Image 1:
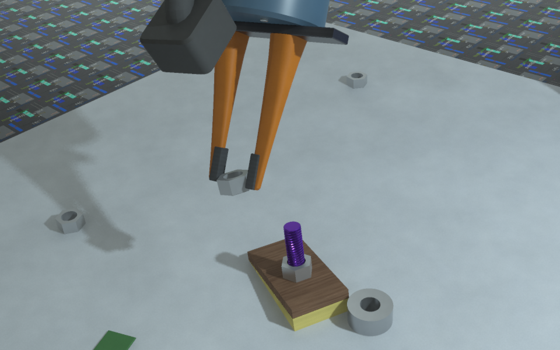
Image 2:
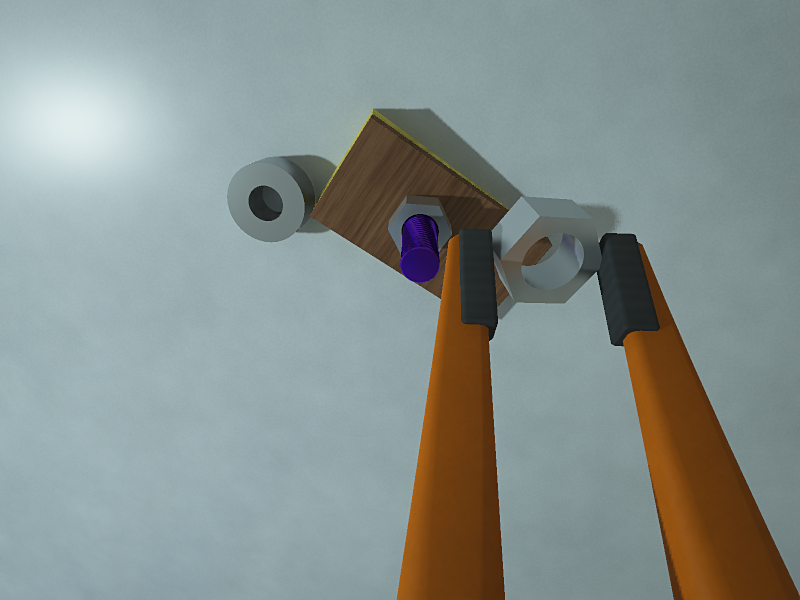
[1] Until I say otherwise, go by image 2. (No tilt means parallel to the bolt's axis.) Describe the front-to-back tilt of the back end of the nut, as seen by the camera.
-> Leaning away from the camera
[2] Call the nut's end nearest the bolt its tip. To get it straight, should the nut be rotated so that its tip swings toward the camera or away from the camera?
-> Away from the camera
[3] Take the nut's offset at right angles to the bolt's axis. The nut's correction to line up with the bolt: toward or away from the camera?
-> Away
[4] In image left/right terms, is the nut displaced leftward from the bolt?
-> No
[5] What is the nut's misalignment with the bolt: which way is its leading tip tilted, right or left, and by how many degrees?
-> Left, 9.0 degrees
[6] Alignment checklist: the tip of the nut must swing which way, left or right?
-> right
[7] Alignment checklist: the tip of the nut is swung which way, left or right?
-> left
